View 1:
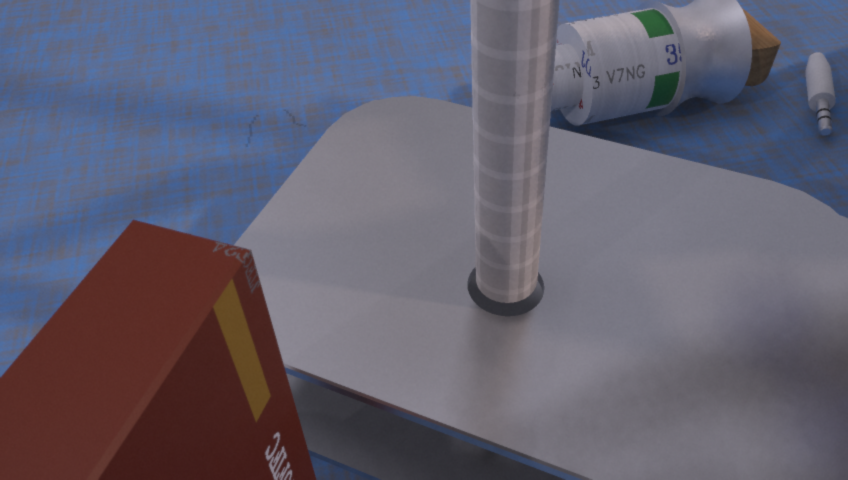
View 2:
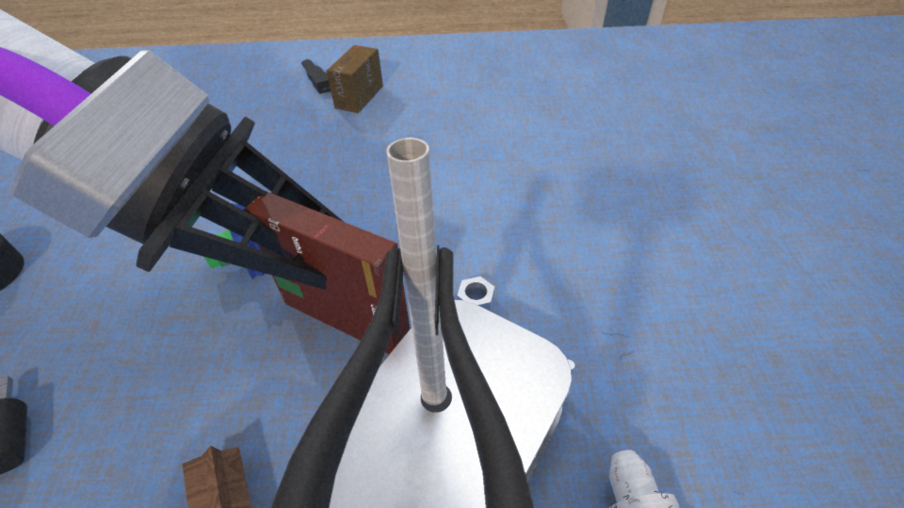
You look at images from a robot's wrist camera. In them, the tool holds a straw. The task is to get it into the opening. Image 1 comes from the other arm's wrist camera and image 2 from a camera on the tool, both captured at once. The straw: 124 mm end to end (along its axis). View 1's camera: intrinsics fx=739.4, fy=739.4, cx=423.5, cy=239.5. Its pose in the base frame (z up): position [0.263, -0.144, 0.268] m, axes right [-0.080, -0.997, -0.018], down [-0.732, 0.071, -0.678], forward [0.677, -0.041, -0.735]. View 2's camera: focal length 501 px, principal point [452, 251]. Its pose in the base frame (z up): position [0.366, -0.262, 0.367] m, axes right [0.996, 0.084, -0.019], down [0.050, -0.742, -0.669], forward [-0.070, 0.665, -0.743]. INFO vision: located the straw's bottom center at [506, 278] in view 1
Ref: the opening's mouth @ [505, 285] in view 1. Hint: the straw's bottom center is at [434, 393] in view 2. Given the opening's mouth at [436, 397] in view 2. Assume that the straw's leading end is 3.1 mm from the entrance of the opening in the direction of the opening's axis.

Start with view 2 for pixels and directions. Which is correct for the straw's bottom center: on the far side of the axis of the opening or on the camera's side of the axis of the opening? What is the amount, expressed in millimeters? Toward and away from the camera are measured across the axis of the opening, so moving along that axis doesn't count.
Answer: Far side, 0.3 mm

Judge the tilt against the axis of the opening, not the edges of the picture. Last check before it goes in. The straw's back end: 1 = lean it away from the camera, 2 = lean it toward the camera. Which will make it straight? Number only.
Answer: 2

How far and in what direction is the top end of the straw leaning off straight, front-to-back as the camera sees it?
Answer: 2.9° away from the camera

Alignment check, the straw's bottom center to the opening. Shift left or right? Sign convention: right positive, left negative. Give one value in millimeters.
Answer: 0.8

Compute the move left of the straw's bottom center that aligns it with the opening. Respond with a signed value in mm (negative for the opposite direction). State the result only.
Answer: -0.8

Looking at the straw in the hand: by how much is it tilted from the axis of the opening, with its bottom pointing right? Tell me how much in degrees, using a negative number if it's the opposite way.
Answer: 0.3
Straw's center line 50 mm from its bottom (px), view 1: [513, 35]
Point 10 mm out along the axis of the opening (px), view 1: [509, 248]
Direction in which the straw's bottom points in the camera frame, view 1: [0.06, 0.66, 0.75]
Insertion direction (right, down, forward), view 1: [0.02, 0.68, 0.74]
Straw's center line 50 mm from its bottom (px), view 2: [426, 323]
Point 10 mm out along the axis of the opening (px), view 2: [435, 386]
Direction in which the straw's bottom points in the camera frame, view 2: [0.03, 0.70, 0.71]
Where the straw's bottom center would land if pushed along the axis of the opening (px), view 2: [434, 396]
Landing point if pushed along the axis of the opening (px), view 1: [505, 289]

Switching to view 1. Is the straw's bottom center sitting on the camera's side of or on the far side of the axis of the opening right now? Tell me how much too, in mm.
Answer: Camera's side, 0.9 mm

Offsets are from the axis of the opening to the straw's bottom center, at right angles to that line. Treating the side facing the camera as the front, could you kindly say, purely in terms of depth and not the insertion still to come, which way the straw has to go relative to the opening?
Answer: Toward the back
